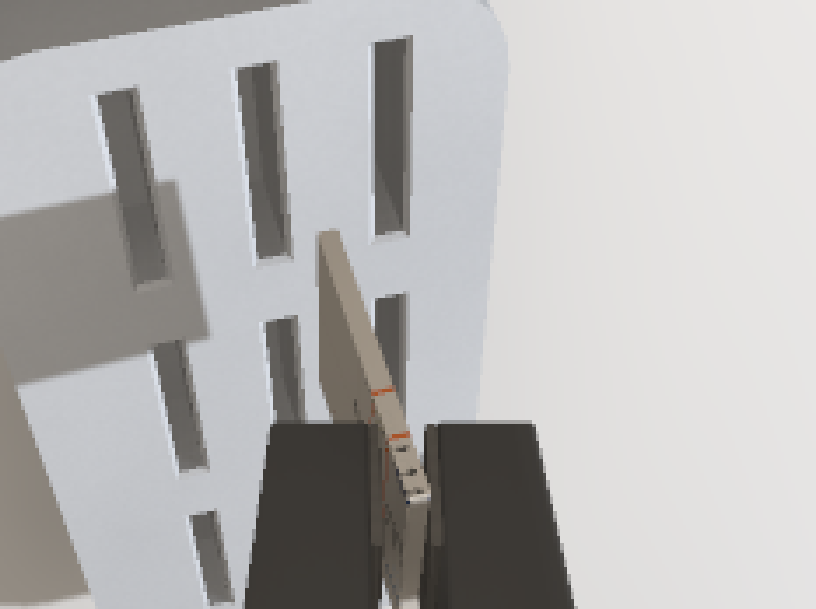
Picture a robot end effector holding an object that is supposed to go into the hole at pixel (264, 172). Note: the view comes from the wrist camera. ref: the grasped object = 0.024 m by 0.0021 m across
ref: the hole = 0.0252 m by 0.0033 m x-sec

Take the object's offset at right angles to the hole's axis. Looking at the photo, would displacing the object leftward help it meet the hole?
Yes
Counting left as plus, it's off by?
-1.8 mm
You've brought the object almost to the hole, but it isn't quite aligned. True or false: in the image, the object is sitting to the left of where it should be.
False
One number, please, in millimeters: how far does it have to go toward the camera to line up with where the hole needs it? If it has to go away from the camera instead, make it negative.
+11.1 mm
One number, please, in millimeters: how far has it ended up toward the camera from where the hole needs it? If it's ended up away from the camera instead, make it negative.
-11.1 mm
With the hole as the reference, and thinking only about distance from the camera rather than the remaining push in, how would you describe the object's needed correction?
Closer to the camera
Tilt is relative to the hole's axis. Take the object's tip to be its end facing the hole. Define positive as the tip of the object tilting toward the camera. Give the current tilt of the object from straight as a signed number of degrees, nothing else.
2.6
